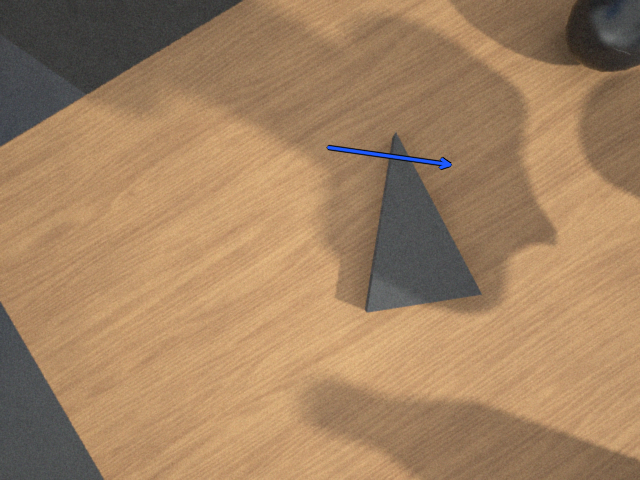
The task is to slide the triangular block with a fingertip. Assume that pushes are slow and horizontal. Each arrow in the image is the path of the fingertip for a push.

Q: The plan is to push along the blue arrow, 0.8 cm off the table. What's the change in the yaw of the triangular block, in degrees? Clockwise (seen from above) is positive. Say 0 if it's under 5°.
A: 39
